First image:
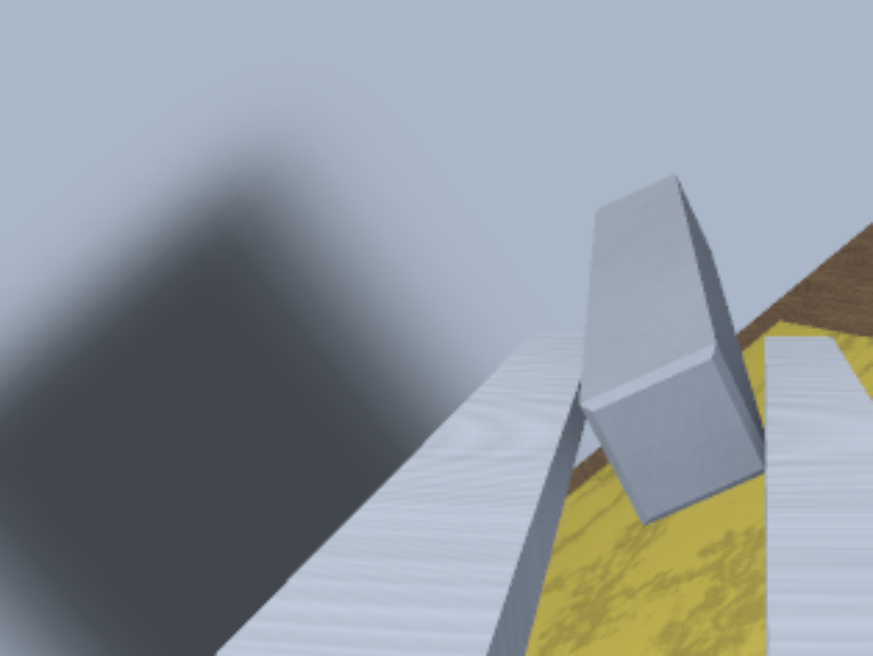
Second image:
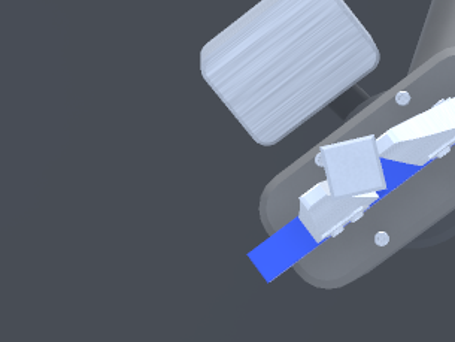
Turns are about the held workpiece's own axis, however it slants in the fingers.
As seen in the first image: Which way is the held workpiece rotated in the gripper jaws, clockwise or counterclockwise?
counterclockwise
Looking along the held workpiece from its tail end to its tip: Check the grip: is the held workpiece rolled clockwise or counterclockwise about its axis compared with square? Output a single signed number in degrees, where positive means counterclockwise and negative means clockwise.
24.1
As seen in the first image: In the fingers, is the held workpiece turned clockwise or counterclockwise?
counterclockwise
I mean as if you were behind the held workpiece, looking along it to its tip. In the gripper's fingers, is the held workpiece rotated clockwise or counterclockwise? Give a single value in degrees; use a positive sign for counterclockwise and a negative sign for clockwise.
24.1
